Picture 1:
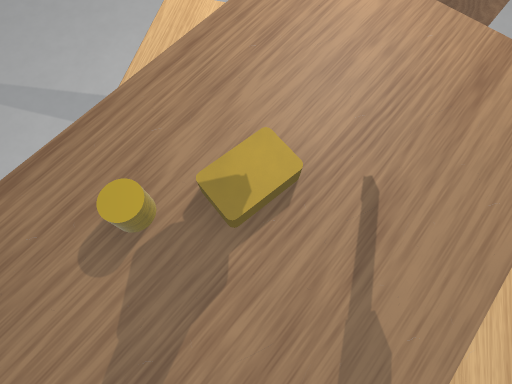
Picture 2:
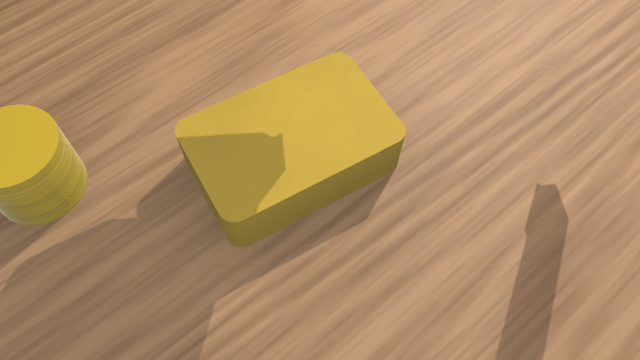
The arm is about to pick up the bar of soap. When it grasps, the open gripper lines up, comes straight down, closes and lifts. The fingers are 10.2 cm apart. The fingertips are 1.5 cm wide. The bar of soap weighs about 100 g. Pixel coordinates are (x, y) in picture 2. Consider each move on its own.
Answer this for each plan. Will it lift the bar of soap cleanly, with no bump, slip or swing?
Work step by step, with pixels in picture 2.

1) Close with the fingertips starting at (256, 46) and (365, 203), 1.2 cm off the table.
Way in: clear.
The fingers overlap it by 1.4 cm from their tips.
Width at the pads: 5.7 cm
Once gripped, the pads press on it head-on.
Weight: about 100 g
Center of mass: (291, 145), 1.4 cm horizontally from the middle of where it's gripped
The pads can hold that.
Answer: Yes

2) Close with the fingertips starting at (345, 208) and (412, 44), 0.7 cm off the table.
Way in: clear.
The fingers overlap it by 1.9 cm from their tips.
They meet a corner or a slope.
That's too steep for friction to hold.
Answer: No

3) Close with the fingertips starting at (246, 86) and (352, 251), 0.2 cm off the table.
Way in: clear.
The fingers overlap it by 2.3 cm from their tips.
Width at the pads: 5.6 cm
Once gripped, the pads press on it head-on.
Weight: about 100 g
Center of mass: (291, 145), 0.1 cm horizontally from the middle of where it's gripped
The pads can hold that.
Answer: Yes

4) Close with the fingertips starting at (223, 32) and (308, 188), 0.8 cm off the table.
Way in: a finger hits the bar of soap at (323, 163).
Answer: No

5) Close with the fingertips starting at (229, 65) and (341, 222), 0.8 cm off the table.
Way in: clear.
The fingers overlap it by 1.8 cm from their tips.
Width at the pads: 5.6 cm
Once gripped, the pads press on it head-on.
Weight: about 100 g
Center of mass: (291, 145), 0.1 cm horizontally from the middle of where it's gripped
The pads can hold that.
Answer: Yes

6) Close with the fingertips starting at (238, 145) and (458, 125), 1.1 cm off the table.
Way in: a finger hits the bar of soap at (235, 140).
Answer: No

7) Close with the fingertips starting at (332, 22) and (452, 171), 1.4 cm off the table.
Way in: clear.
Between the pads: nothing. They close 0.3 cm to the side of it.
Answer: No

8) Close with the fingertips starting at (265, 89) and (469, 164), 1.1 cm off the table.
Way in: clear.
The fingers overlap it by 1.5 cm from their tips.
They meet a corner or a slope.
That's too steep for friction to hold.
Answer: No
